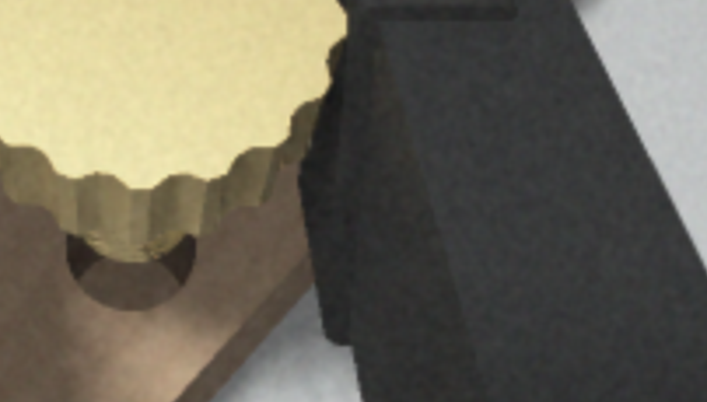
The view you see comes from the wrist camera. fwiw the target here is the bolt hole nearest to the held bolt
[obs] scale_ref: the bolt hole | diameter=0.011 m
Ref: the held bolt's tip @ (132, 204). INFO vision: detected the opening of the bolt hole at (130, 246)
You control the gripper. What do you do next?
It's lined up and straight, so guide it straight in.

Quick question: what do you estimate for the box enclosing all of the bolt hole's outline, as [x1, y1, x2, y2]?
[66, 184, 195, 311]

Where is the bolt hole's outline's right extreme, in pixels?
(195, 250)

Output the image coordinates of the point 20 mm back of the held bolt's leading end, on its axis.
(136, 106)

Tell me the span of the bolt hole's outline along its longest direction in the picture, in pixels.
130

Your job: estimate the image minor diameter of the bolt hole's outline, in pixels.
126

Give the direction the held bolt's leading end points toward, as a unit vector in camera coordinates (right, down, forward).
[0.00, 0.50, 0.87]

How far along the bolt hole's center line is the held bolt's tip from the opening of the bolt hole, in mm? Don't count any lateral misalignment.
10 mm

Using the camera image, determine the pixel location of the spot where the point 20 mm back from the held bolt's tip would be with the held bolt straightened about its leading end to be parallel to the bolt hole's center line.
(136, 105)

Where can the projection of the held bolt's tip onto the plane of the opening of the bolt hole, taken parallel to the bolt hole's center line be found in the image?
(130, 244)

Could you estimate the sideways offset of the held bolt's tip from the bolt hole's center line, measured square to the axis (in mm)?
0
